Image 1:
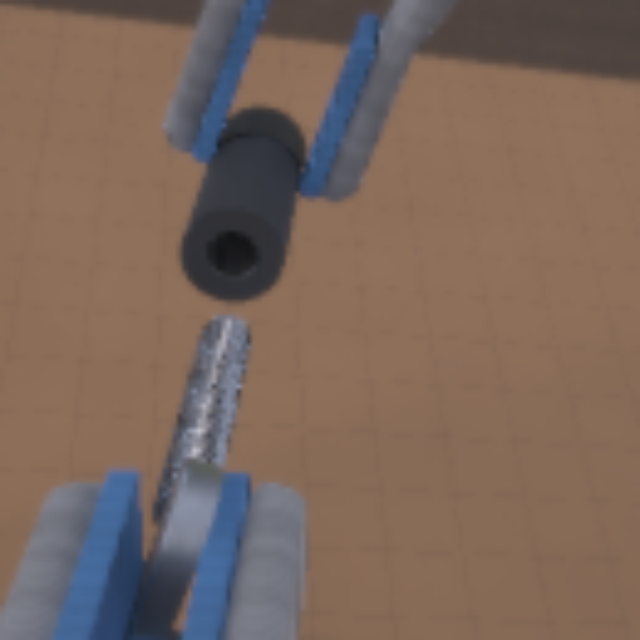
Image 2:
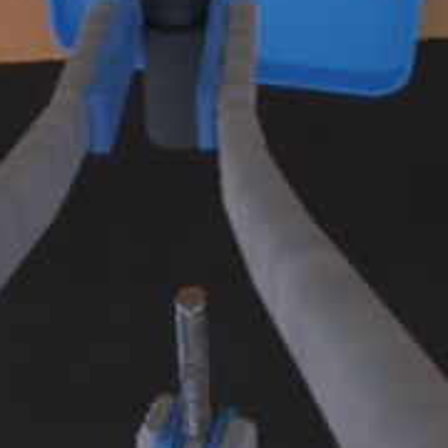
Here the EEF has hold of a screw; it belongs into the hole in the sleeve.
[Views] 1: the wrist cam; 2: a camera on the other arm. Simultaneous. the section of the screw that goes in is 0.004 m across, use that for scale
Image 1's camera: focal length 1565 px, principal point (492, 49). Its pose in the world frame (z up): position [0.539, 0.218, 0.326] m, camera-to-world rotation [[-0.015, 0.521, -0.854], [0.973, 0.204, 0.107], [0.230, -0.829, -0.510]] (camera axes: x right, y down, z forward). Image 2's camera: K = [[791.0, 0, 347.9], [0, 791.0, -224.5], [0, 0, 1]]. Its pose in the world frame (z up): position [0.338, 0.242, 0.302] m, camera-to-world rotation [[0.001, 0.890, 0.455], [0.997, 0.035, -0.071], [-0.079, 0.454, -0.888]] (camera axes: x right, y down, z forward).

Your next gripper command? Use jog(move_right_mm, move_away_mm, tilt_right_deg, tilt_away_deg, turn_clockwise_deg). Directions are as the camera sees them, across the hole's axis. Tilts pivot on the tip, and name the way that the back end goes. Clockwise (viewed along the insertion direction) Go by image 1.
jog(-1.2, 5.5, 0, 0, 0)
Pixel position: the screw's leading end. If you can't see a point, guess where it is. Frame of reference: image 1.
(226, 336)
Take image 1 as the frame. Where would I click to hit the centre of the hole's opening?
(232, 255)
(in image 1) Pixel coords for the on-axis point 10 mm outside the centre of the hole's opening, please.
(218, 309)
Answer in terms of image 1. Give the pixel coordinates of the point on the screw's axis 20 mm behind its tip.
(187, 493)
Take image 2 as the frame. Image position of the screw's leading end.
(190, 297)
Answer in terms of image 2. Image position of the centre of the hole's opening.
(184, 123)
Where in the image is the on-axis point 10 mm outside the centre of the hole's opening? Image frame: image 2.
(187, 185)
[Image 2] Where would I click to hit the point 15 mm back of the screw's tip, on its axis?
(194, 383)
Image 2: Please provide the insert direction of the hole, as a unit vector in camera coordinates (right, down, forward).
[0.02, -0.96, -0.26]
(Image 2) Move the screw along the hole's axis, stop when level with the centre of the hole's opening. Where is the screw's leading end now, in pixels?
(183, 153)
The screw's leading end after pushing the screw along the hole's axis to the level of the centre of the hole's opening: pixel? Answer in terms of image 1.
(258, 206)
